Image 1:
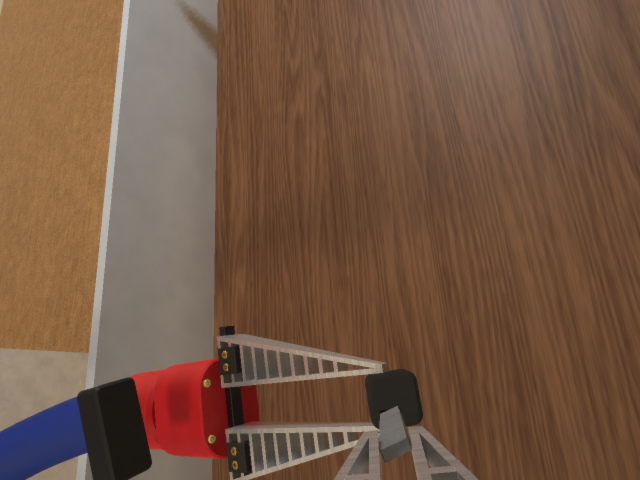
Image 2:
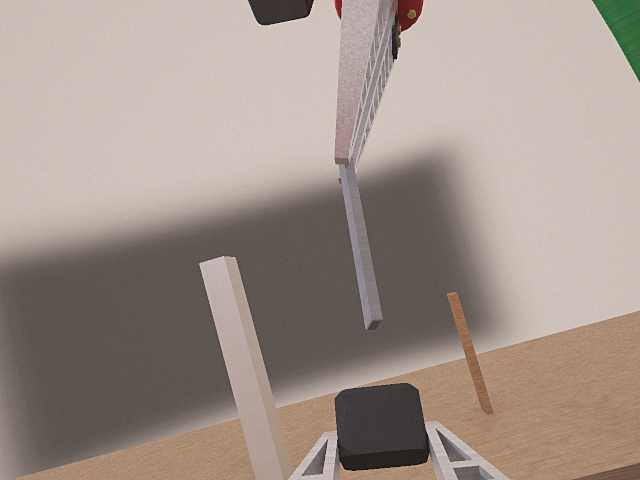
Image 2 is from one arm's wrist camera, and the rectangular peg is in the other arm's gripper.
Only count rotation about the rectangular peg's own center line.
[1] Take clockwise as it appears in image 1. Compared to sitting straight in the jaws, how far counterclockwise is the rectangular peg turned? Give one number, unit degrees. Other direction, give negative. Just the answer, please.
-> 18
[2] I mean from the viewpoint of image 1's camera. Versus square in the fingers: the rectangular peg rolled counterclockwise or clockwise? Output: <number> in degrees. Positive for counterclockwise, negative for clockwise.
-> 18
